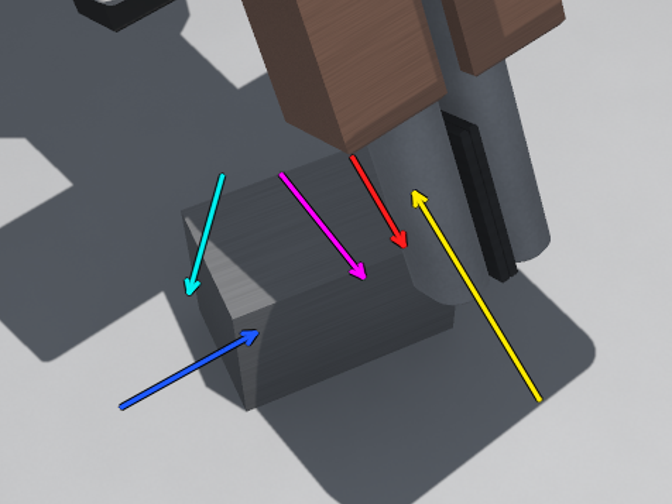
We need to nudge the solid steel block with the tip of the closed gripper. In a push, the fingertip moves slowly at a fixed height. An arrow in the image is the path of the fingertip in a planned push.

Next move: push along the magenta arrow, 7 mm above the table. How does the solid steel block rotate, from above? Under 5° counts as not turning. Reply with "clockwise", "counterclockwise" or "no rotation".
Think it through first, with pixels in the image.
The push goes from (281, 174) to (363, 276).
In the image, it goes mostly down.
The center of mass is at (323, 271). Projected to the push's height, it's at (324, 304).
The push's line passes right of the center of mass.
Pushing down, right of the center of mass, turns it clockwise.
Answer: clockwise
